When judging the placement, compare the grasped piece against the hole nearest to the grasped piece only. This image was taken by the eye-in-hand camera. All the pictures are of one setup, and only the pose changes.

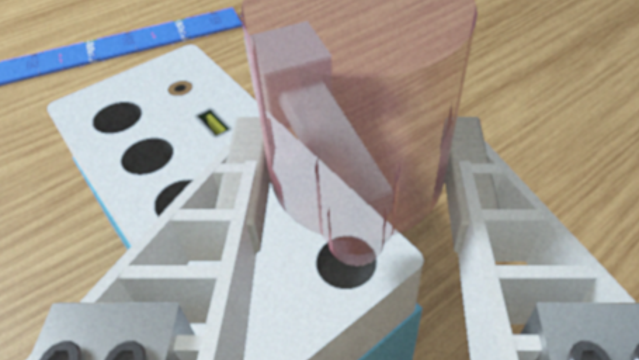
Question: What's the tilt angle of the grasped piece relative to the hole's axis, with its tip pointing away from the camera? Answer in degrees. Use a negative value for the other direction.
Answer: 1

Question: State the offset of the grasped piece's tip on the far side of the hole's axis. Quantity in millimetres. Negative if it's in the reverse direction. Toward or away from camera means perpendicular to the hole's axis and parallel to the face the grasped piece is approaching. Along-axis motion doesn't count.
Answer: -1
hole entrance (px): (346, 261)
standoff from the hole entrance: 11 mm

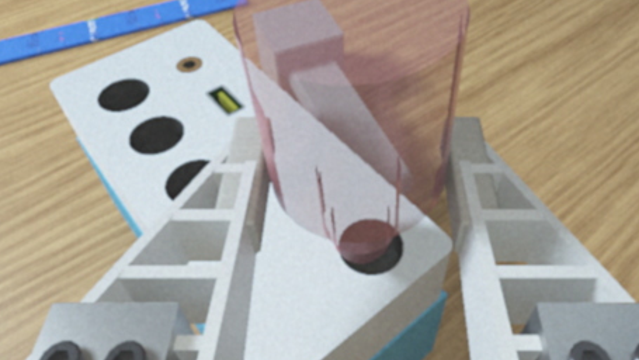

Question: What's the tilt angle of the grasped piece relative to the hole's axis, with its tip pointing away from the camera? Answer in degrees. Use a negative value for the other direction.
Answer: 0

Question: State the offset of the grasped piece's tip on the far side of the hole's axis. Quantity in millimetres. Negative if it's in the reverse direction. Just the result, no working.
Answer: 1
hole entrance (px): (371, 245)
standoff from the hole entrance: 1 mm

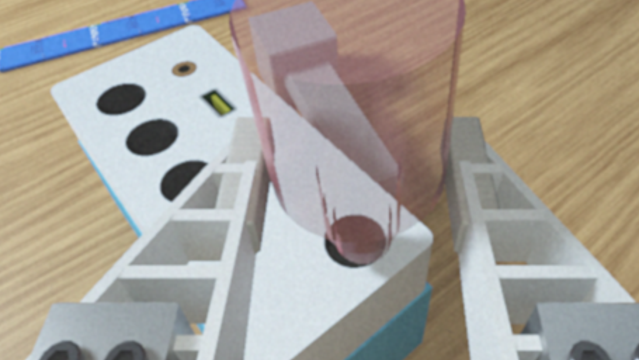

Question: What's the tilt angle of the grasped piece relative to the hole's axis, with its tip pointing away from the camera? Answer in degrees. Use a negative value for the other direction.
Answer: 0

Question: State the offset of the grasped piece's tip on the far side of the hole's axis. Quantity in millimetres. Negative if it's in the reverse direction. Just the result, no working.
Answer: -4
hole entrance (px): (354, 240)
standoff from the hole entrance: 5 mm

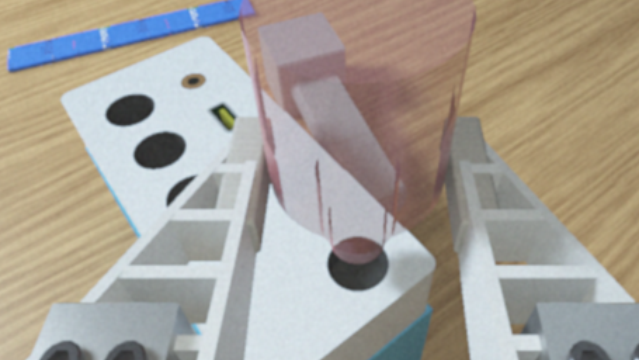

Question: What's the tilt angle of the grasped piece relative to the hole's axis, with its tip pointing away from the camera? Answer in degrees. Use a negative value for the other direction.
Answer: 0

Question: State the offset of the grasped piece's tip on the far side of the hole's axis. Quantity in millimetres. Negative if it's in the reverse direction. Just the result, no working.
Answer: 0
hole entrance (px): (357, 262)
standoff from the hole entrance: 10 mm

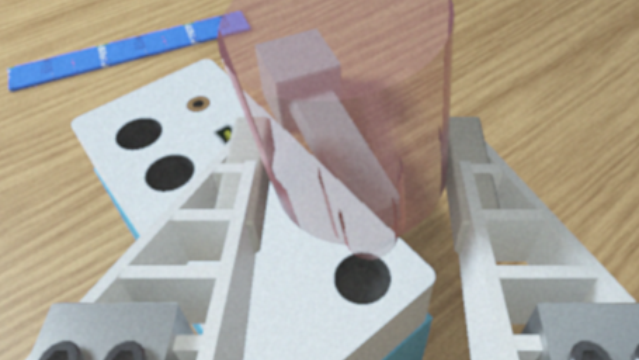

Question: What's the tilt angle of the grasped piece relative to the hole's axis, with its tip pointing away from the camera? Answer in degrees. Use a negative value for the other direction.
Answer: 3
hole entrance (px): (362, 277)
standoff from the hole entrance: 21 mm

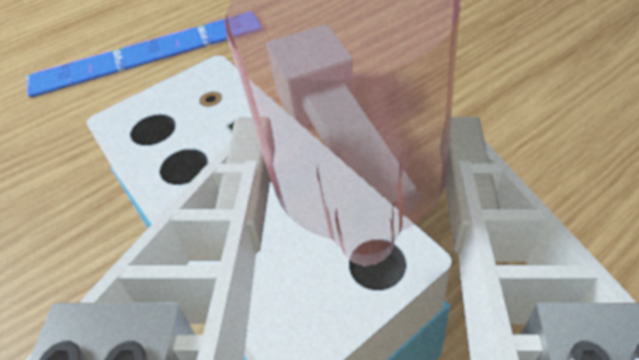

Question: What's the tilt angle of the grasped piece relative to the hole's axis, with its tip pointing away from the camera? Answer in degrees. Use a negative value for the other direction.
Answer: 0

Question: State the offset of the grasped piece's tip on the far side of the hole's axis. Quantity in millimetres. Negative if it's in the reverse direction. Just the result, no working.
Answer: -4
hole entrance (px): (377, 264)
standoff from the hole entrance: 18 mm

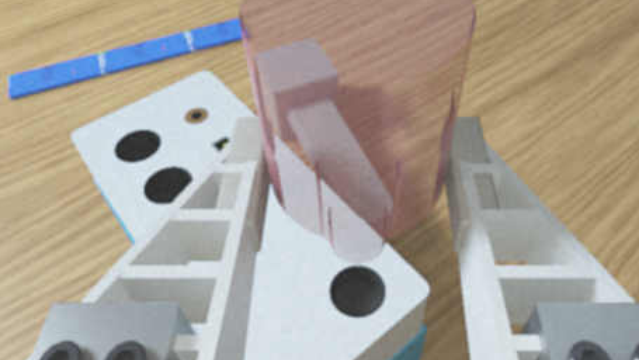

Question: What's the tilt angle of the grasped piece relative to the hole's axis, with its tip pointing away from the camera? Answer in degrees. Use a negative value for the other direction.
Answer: 0

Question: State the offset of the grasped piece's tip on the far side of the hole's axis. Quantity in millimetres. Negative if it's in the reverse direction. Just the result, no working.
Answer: 0
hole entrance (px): (357, 290)
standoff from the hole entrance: 25 mm

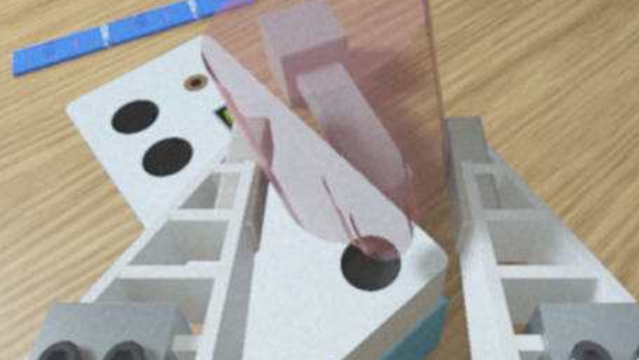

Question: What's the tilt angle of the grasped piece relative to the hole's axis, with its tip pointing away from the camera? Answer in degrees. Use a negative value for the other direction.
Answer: -2

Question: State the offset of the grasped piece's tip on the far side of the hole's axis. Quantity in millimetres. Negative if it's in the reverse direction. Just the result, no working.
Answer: 1
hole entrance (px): (370, 262)
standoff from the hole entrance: 11 mm
